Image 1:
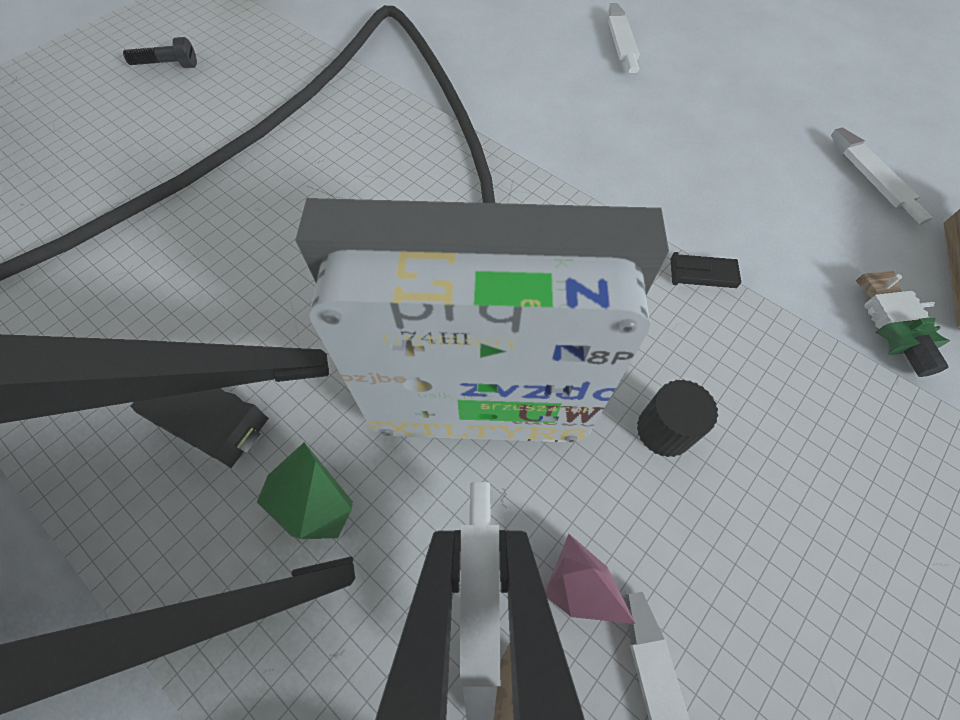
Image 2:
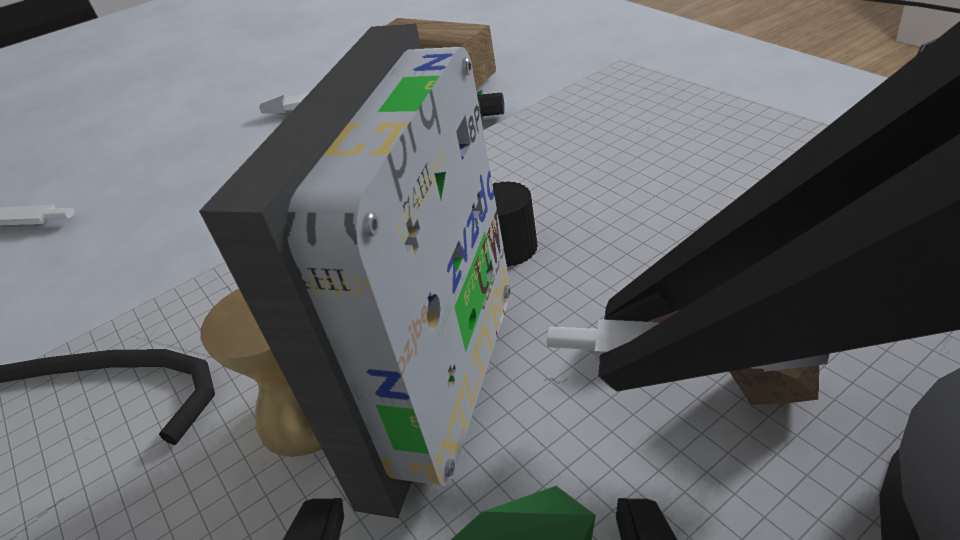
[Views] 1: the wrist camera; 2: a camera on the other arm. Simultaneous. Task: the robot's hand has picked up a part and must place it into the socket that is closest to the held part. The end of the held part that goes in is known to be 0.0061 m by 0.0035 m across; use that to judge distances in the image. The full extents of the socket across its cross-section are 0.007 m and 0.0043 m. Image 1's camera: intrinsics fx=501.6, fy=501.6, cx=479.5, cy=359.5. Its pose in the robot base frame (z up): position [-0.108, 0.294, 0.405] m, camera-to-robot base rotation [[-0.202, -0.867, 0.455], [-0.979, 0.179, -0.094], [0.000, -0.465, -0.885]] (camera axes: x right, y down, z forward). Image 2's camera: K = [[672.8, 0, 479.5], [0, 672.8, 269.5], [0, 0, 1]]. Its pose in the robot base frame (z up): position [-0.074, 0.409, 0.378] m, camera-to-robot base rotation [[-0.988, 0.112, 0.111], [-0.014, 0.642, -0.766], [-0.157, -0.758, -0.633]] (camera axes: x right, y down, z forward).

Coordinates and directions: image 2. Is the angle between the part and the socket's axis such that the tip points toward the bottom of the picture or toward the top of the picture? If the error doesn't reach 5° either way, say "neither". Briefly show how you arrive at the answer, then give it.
Tip at (548, 336)
10 mm back along its center line: (587, 338)
If it were straight, that would be at (587, 339)
The difference has a component of 0.8 px toward the top of the picture
At about 3.94 px/mm, that's 0.8 / 3.94 = 0.2 mm
Its rear end leans asin(0.2 / 10) = 1° that way, so its tip points toward the bottom of the picture
=> neither

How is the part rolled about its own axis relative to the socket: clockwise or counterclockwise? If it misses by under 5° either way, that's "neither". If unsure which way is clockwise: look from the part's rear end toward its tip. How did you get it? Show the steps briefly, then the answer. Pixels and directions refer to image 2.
Across its tip, its midline runs from (546, 345) to (549, 328)
Matched to the socket, that would run from (546, 345) to (549, 328)
So it's rolled about 0°
=> neither

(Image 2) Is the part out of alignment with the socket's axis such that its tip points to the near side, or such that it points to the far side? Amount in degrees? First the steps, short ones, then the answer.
If it were straight, the part would be seen about 79° from end-on
It's seen about 81° from end-on
Its rear end leans 81 - 79 = 2° to the far side, so its tip points to the near side
=> 2° to the near side
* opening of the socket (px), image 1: (486, 416)
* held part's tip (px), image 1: (480, 483)
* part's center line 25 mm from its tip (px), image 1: (480, 572)
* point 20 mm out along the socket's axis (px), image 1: (484, 479)
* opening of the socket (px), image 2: (472, 319)
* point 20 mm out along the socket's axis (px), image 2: (546, 324)
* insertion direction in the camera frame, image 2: [-0.96, -0.04, 0.29]
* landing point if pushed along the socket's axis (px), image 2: (472, 331)
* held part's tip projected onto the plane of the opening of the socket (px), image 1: (482, 419)
